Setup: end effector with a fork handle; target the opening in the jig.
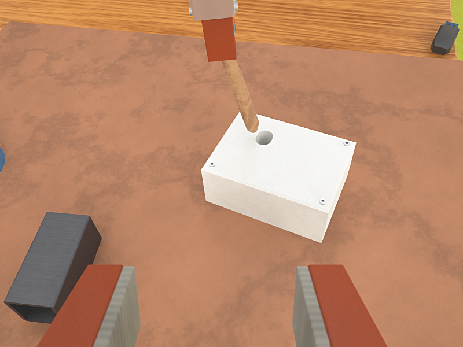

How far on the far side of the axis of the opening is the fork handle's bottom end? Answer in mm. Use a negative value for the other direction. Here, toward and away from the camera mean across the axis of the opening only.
3

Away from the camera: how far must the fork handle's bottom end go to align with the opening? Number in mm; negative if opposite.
-3

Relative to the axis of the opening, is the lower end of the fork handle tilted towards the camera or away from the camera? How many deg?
Towards, 1.2°

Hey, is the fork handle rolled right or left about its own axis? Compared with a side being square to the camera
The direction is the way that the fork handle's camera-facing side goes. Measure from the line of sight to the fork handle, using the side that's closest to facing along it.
Left

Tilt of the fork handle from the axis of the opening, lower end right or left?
Right

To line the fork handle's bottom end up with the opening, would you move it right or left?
Right

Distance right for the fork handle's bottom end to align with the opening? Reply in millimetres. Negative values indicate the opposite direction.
7

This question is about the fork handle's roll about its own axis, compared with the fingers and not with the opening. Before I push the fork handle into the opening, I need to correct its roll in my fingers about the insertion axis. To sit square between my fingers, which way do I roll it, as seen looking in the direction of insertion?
Counterclockwise

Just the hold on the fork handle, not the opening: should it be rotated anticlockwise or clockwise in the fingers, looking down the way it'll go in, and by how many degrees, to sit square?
Anticlockwise, 23.3°

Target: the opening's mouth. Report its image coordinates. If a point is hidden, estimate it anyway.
(264, 137)

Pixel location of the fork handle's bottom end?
(254, 129)

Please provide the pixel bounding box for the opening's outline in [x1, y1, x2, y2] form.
[255, 130, 273, 145]

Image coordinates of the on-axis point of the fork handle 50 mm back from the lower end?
(232, 71)

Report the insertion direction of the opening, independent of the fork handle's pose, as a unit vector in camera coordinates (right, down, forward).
[0.05, 0.63, 0.77]

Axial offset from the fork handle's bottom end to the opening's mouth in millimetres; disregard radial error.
5 mm

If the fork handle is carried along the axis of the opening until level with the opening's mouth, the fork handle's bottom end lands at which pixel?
(254, 135)

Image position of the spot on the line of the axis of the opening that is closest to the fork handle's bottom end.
(264, 132)

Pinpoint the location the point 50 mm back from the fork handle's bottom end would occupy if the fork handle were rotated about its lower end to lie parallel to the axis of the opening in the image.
(254, 70)
